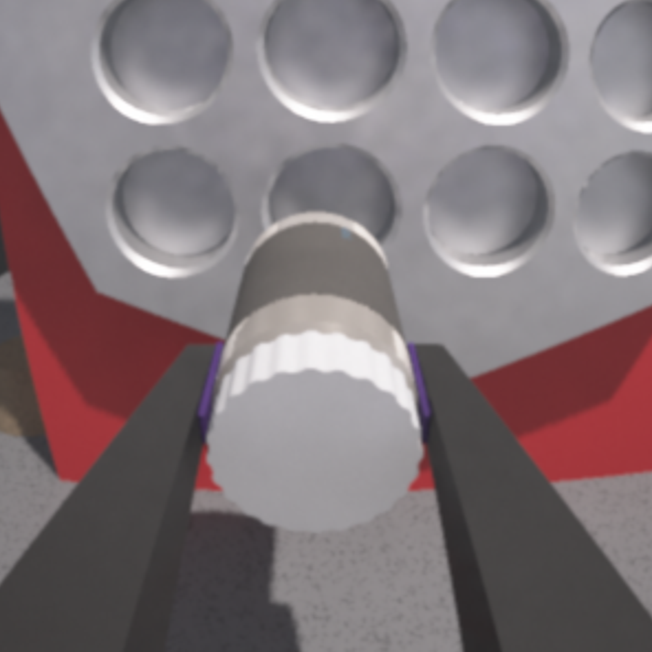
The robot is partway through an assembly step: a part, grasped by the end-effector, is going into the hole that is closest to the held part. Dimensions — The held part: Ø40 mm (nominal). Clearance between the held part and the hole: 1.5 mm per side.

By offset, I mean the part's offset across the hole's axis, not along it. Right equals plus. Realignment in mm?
5.4 mm
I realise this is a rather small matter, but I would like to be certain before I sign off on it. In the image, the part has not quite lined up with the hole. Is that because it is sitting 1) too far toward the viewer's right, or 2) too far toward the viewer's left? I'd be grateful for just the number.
2
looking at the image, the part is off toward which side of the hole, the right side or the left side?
the left side
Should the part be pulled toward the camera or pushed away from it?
pulled
